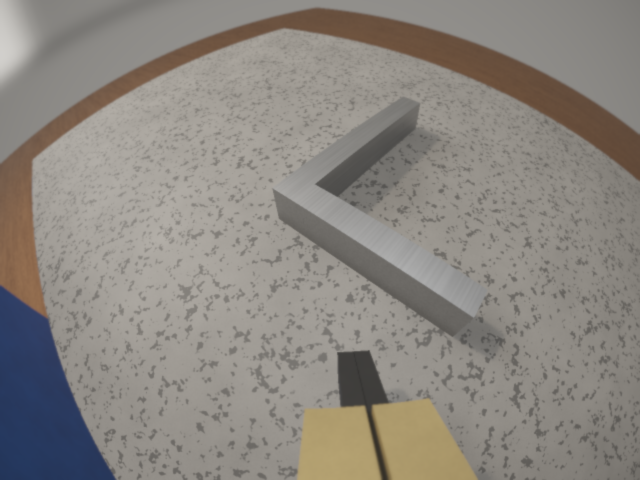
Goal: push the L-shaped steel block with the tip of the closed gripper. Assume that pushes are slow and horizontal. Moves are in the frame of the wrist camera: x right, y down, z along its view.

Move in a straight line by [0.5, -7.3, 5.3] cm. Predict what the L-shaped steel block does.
It slides along with almost no turn.

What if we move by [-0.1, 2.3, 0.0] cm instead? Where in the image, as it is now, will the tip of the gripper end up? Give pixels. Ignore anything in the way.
[349, 406]

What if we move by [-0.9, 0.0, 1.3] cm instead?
[331, 353]

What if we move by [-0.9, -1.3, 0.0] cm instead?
[333, 337]

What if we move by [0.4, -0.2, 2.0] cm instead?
[357, 343]
